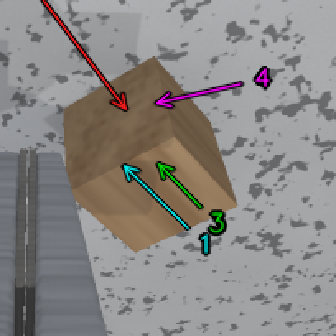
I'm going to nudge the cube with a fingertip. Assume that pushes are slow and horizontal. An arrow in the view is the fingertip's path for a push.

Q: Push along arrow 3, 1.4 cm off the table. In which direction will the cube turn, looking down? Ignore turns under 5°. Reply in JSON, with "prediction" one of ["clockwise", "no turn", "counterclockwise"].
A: {"prediction": "no turn"}
